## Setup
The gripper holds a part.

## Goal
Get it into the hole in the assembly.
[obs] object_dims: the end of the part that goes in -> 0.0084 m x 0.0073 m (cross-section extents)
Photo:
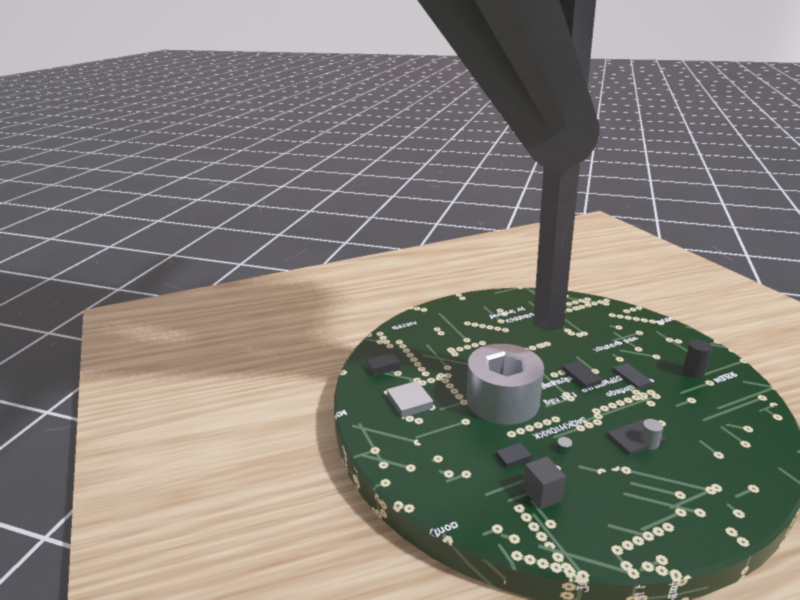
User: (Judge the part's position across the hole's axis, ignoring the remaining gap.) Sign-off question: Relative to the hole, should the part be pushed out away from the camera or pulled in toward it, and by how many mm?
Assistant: In toward the camera, 8 mm
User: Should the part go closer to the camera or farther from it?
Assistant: Closer
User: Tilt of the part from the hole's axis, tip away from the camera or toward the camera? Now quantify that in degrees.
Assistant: 1° away
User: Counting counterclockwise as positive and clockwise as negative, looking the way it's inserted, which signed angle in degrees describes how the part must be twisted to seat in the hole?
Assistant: 11°
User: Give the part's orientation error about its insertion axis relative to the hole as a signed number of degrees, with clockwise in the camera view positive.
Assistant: 11°
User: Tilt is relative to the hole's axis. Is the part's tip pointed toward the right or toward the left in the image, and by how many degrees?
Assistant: Toward the right, 2°
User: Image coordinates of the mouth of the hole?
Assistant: [505, 363]
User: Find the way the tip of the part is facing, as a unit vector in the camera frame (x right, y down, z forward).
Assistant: [0.05, 0.87, 0.48]
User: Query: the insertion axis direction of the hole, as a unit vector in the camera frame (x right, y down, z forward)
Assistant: [0.01, 0.88, 0.48]
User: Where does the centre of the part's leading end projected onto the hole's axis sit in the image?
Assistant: [508, 335]
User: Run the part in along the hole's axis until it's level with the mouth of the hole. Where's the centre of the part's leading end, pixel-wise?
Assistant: [545, 350]
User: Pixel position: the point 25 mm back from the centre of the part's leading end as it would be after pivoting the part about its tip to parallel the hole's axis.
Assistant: [560, 225]
